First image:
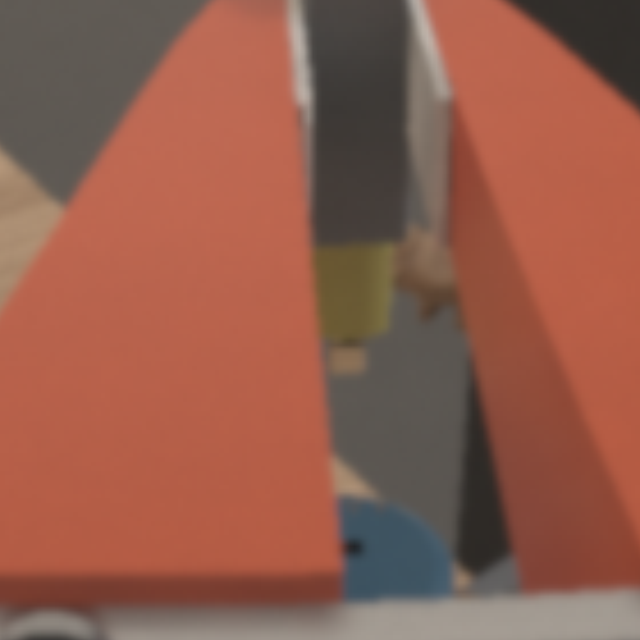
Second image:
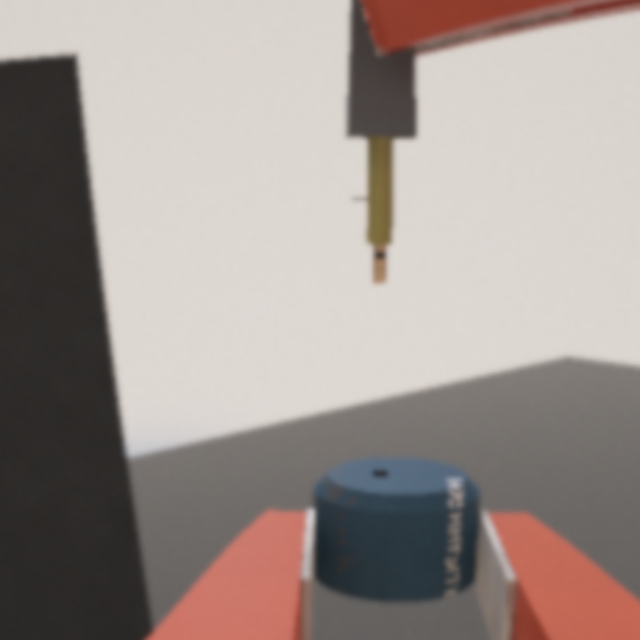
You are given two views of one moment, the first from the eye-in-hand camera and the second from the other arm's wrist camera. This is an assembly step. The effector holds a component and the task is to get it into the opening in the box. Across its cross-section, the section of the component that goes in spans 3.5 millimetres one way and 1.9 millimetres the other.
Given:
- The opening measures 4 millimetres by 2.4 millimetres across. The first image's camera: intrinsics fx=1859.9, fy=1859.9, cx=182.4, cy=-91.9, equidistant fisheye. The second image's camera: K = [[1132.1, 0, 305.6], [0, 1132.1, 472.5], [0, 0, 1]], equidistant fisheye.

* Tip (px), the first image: (346, 367)
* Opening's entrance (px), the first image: (346, 548)
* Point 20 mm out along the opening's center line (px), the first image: (350, 432)
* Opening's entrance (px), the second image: (380, 473)
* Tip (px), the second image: (379, 283)
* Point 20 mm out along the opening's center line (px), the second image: (383, 345)
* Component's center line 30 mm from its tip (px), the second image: (381, 80)
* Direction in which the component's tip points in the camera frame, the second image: [0.00, 0.96, 0.26]
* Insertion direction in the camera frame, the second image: [0.00, 0.96, 0.26]
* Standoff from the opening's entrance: 29.4 mm
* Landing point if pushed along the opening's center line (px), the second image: (375, 474)
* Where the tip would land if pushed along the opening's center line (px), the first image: (340, 543)
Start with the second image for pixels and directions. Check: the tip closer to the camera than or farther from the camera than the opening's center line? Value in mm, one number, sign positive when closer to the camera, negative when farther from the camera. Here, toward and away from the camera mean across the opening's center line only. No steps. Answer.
+0.7
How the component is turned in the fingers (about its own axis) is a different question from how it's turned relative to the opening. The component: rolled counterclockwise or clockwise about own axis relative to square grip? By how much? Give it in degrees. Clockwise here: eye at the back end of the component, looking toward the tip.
Can't tell exactly from this view: somewhere between 13 degrees clockwise and 22 degrees counterclockwise. I'd look again from closer, or from another side.
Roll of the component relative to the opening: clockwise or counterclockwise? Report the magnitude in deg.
Unclear from this view: somewhere between 17 degrees clockwise and 19 degrees counterclockwise. I'd look again from closer, or from another side.
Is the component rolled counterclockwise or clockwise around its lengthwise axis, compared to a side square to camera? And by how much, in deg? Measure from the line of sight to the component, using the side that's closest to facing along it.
Unclear from this view: somewhere between 13 degrees clockwise and 41 degrees counterclockwise. I'd look again from closer, or from another side.
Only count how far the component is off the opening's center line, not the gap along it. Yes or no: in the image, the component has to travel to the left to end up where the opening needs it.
No
